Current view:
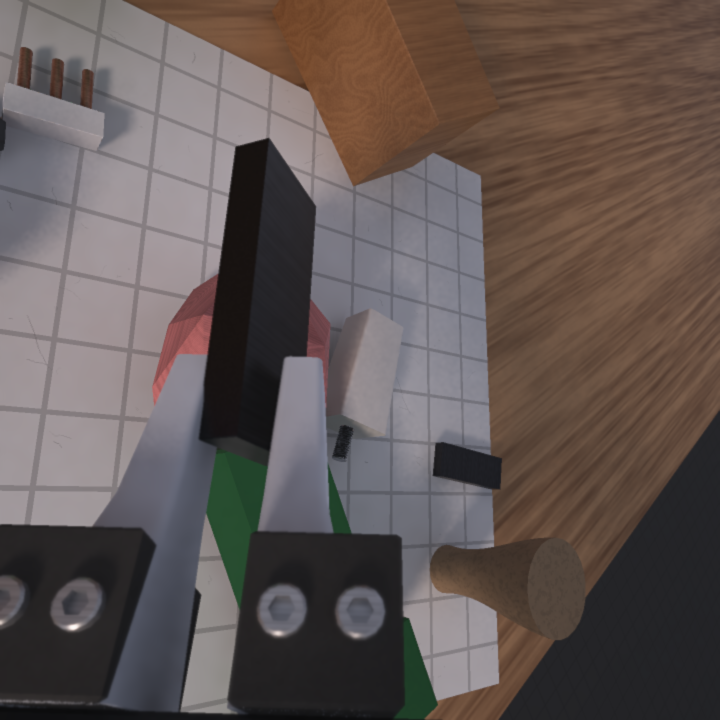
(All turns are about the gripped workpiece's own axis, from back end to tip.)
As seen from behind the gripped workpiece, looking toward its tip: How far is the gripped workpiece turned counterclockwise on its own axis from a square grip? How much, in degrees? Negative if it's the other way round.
20

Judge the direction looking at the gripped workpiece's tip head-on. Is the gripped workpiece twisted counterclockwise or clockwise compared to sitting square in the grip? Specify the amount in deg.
Clockwise, 20°

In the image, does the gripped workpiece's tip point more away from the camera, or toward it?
Away

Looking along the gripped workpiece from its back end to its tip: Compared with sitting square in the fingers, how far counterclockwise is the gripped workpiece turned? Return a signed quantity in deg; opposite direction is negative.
20

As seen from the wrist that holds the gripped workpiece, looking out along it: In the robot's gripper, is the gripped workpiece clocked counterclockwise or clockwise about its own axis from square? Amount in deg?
Counterclockwise, 20°
